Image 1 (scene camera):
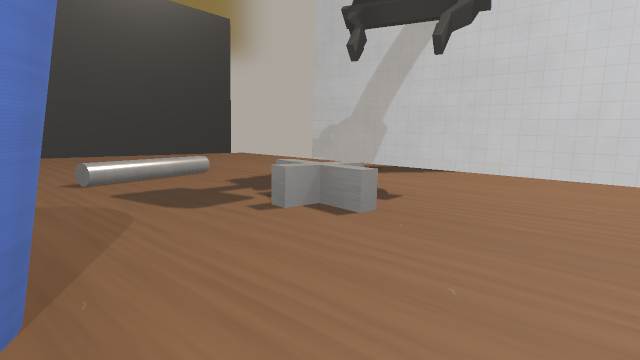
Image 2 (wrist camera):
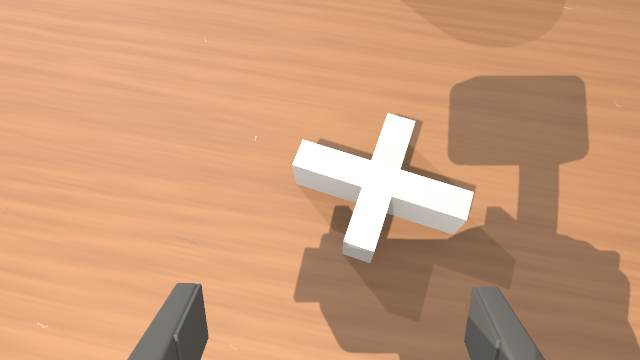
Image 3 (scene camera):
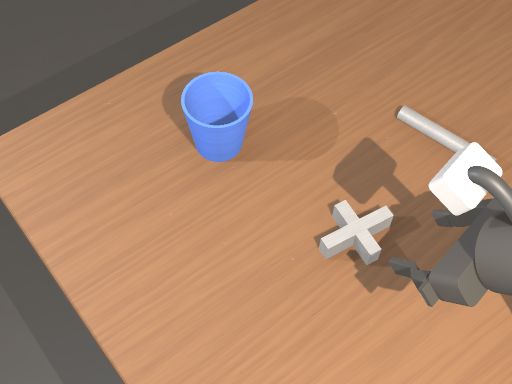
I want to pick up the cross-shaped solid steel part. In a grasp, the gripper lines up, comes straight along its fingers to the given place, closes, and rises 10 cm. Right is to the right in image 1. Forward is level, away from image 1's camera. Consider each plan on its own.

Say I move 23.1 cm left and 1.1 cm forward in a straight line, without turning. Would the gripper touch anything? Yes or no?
No

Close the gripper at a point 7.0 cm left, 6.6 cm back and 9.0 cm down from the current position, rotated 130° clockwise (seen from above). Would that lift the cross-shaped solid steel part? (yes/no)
no

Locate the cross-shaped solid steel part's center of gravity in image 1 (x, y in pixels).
[320, 181]
